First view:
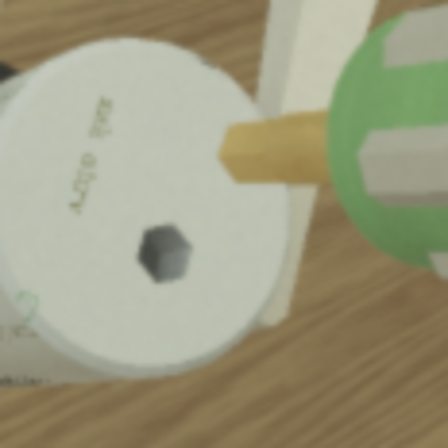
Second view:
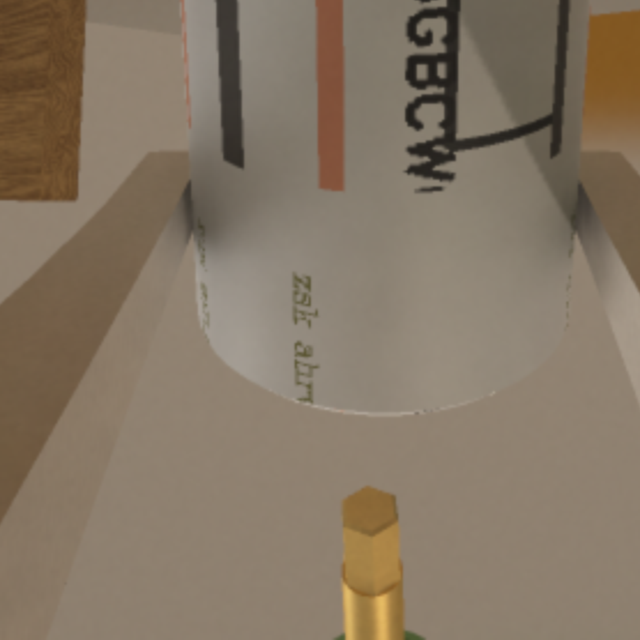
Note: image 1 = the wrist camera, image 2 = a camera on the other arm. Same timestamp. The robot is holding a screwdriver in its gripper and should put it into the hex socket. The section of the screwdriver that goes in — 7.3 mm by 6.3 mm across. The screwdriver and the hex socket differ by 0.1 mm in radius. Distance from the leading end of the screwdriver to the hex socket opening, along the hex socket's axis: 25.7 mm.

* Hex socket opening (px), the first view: (164, 253)
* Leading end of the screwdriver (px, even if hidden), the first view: (245, 152)
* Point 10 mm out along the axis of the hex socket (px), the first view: (204, 245)
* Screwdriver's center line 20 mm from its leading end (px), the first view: (347, 145)
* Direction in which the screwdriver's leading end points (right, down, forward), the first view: [-0.39, 0.00, 0.92]
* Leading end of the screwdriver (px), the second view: (369, 508)
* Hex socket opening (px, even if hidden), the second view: (414, 278)
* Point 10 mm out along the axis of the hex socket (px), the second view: (413, 353)
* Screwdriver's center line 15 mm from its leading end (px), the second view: (373, 598)
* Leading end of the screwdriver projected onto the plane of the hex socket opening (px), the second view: (369, 314)
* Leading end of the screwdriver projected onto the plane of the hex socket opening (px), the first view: (140, 182)
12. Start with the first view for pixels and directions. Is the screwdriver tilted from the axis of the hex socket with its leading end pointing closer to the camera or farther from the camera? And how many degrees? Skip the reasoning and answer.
1 deg farther
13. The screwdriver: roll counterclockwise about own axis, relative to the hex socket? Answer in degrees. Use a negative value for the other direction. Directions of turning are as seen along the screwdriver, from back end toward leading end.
-2
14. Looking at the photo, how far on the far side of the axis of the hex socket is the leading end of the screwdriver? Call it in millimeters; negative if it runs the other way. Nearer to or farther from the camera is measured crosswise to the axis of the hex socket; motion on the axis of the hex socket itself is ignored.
-0.9
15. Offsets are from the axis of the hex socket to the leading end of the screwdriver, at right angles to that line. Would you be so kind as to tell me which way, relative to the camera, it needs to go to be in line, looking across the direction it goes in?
Away from the camera
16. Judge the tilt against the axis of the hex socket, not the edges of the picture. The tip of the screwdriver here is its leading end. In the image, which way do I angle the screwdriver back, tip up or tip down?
Tip down
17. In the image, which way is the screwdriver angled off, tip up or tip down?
Tip up
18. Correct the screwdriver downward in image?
Yes
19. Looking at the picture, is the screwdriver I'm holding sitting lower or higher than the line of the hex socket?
higher
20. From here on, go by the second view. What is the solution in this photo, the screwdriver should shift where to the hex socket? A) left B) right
B
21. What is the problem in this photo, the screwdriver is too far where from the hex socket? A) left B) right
A
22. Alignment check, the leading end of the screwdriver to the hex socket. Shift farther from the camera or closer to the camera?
Farther
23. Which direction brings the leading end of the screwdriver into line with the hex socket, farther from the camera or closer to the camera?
Farther
